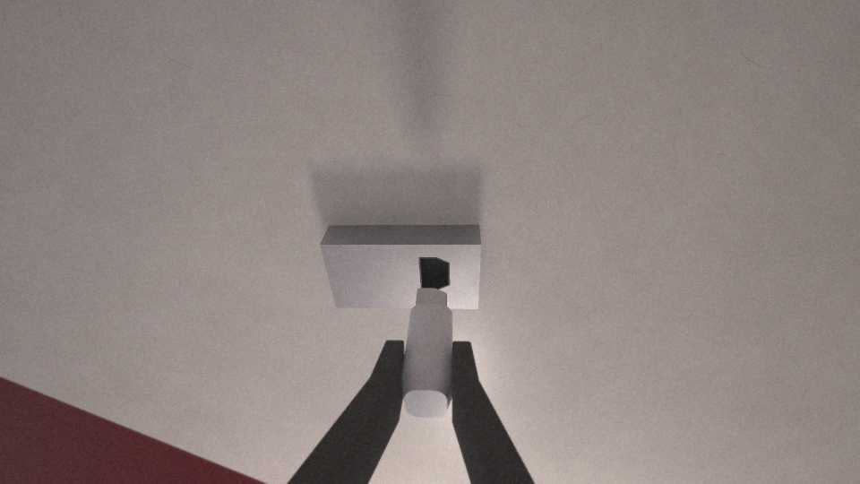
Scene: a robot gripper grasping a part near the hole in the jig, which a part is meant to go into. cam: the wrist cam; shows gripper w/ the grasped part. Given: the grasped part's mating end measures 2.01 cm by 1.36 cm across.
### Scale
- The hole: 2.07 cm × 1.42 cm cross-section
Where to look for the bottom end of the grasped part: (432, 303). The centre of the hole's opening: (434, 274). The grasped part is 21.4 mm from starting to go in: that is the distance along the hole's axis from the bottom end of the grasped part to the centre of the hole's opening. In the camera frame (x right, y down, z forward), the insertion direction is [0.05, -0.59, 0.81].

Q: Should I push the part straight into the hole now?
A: Yes. It's lined up and straight, so guide it straight in.

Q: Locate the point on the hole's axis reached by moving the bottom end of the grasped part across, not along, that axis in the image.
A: (432, 303)

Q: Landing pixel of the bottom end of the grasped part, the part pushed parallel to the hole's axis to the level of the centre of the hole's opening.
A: (434, 274)

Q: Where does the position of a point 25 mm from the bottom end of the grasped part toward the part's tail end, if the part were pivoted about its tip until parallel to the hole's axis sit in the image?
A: (429, 345)
